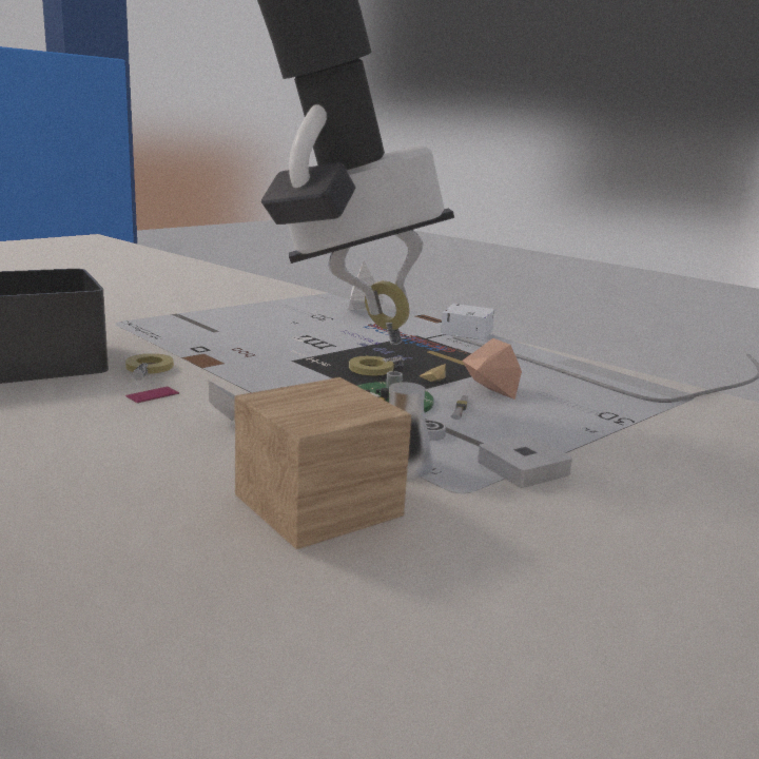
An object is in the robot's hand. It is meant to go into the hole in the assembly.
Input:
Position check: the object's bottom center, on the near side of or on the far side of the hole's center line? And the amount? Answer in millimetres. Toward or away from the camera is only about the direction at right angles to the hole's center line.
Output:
Unclear from this view: probably between 3.0 mm to the near side and 9.0 mm to the far side. A closer look or another angle would help.

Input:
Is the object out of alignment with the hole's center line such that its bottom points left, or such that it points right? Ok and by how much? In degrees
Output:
Right, 17.2 degrees

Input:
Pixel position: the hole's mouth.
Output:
(394, 373)

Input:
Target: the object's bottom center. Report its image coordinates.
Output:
(396, 342)

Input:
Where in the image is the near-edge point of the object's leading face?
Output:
(396, 344)

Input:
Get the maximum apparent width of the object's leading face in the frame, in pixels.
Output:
11 px

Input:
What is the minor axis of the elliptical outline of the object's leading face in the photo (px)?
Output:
4 px

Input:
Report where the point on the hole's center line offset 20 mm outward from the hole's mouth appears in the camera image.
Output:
(396, 351)

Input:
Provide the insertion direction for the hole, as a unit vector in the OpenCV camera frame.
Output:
[-0.05, 0.94, 0.32]

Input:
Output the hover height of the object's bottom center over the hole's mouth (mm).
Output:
27.5 mm

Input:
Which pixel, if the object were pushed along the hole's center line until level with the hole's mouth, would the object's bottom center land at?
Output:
(394, 373)
